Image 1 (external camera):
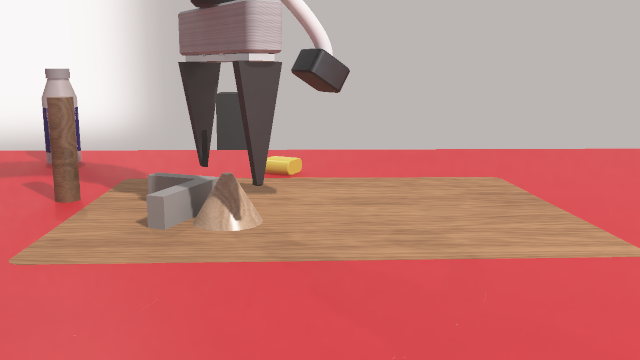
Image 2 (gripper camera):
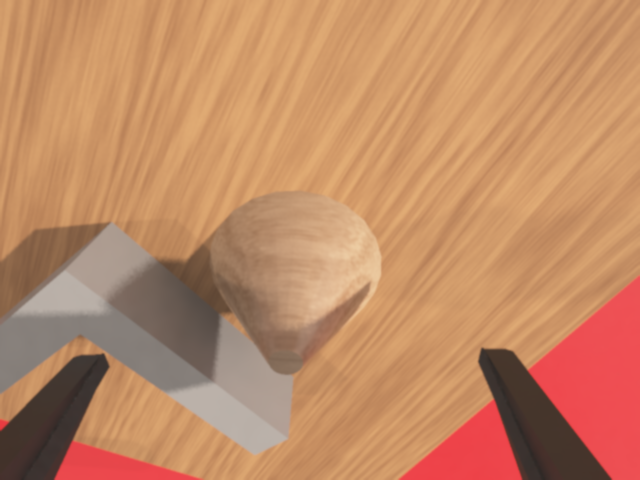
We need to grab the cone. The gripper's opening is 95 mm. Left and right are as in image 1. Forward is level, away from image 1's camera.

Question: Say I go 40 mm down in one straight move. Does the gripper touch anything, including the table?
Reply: Yes
